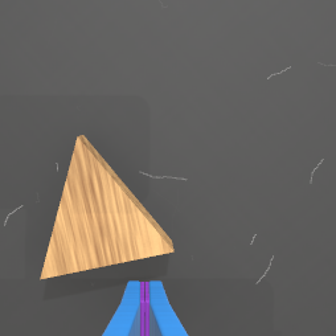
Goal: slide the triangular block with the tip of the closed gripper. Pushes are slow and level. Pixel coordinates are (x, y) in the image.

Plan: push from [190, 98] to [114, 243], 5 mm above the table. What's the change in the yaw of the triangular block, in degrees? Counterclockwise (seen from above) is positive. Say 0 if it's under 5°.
-39
